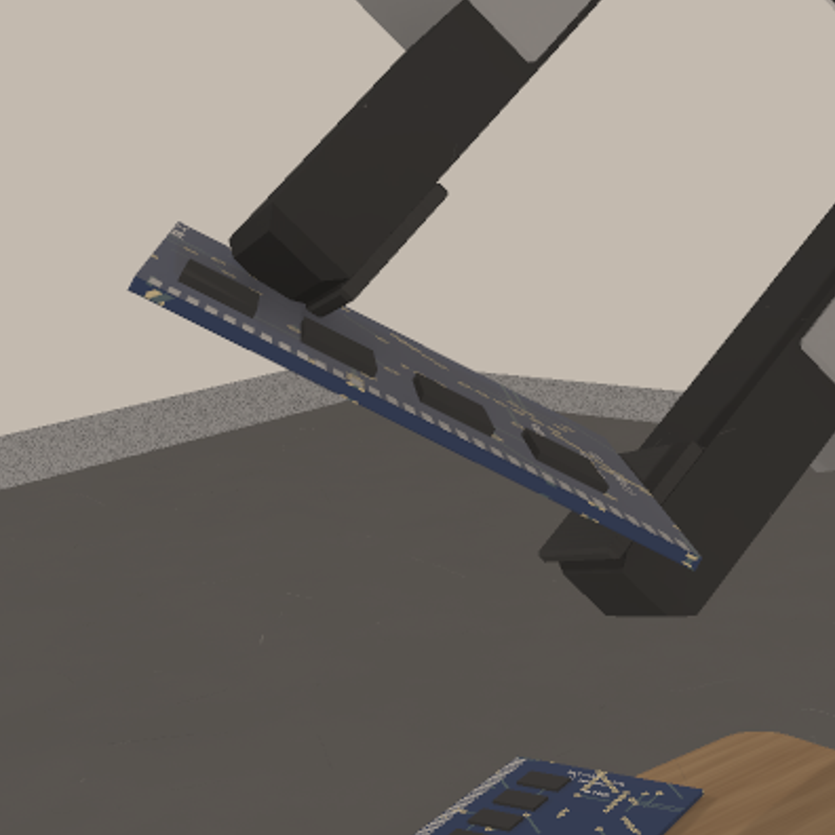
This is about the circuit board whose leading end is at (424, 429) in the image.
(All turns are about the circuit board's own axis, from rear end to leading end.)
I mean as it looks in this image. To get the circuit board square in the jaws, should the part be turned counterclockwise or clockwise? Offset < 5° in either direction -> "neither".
Clockwise

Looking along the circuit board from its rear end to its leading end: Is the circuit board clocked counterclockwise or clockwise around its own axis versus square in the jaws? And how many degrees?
Clockwise, 17°

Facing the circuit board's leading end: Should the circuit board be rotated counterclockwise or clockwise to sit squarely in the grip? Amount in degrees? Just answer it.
Clockwise, 17°

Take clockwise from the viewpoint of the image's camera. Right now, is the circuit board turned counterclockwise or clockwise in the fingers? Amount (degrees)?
Counterclockwise, 17°
